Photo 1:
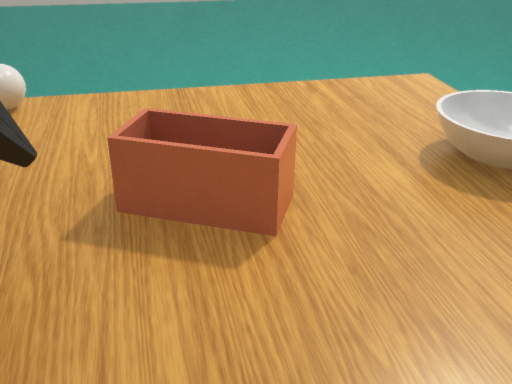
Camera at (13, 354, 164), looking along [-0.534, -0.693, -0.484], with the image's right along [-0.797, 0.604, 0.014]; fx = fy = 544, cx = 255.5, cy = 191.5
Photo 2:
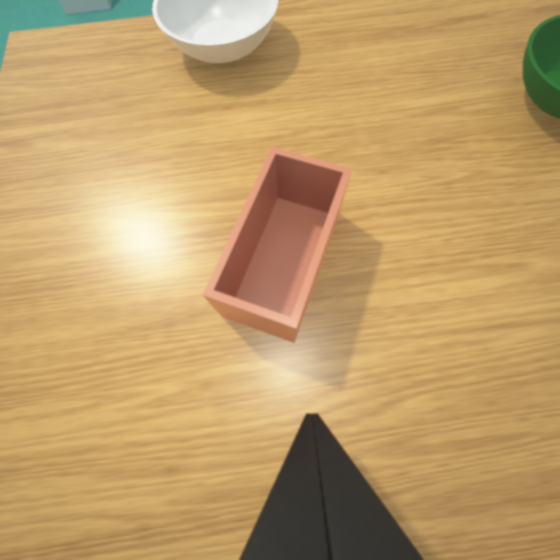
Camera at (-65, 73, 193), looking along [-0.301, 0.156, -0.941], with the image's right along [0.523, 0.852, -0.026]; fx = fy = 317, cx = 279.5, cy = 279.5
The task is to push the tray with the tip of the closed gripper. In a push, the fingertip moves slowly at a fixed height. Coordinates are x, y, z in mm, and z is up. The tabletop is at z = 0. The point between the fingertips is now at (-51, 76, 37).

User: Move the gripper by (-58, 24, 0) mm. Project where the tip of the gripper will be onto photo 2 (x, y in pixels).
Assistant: (289, 288)

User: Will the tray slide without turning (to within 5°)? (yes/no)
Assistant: yes

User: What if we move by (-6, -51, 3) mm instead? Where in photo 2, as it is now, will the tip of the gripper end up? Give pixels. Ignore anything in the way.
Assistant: (203, 474)

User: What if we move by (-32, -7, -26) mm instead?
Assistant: (266, 368)

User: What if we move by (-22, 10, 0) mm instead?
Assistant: (303, 364)
